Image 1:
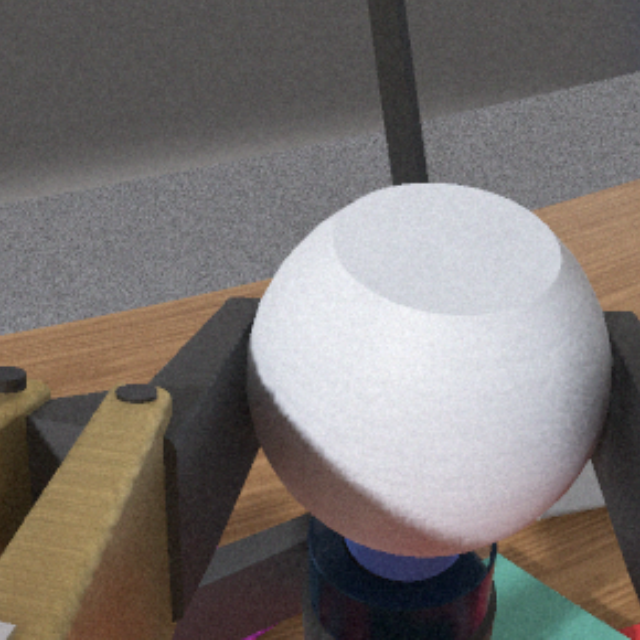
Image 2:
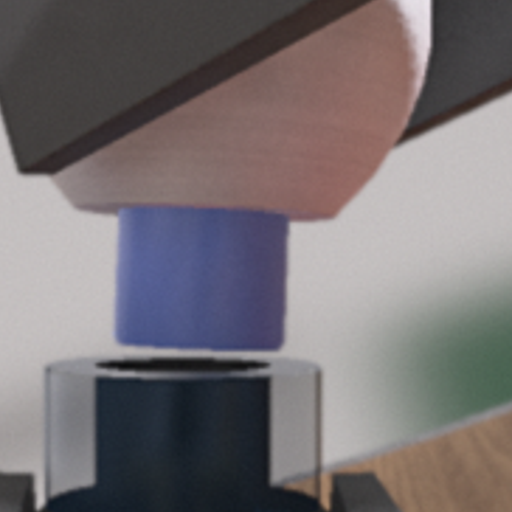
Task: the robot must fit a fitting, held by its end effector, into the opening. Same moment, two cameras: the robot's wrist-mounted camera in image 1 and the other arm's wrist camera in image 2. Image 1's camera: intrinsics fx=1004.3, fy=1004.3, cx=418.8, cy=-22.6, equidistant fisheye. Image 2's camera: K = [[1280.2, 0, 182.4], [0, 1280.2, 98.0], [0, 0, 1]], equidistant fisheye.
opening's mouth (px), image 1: [403, 535]
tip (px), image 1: [403, 537]
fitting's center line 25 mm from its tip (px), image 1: [419, 437]
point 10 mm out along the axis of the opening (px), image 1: [405, 497]
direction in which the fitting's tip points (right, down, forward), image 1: [-0.10, 0.94, 0.34]
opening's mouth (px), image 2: [182, 364]
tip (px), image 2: [198, 347]
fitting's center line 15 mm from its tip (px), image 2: [204, 216]
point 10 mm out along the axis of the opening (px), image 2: [182, 278]
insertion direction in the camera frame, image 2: [0.00, 0.99, -0.12]
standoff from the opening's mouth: 2.1 mm
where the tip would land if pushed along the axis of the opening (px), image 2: [198, 365]
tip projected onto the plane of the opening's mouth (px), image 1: [403, 544]
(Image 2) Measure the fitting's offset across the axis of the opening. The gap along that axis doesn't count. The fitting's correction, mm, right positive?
-1.8 mm
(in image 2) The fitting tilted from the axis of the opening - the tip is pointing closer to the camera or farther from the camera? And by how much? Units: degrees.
2 degrees closer
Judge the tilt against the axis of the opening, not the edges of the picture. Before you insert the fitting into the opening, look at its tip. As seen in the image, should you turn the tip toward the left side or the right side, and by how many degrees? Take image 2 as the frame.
The right side, 2 degrees
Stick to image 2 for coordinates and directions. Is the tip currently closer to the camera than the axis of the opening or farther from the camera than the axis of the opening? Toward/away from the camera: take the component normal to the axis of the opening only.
closer
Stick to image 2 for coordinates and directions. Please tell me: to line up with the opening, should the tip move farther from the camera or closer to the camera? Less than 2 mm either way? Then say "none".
none
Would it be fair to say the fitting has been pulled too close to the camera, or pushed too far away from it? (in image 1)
pulled
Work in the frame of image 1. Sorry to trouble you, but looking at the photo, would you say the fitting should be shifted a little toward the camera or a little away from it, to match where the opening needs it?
away
